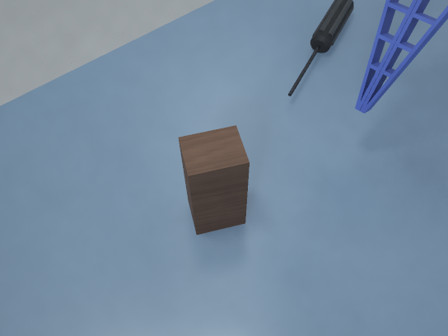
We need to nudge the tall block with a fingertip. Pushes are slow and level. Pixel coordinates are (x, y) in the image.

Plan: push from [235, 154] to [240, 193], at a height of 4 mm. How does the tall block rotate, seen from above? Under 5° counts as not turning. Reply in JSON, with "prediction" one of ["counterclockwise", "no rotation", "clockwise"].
{"prediction": "clockwise"}
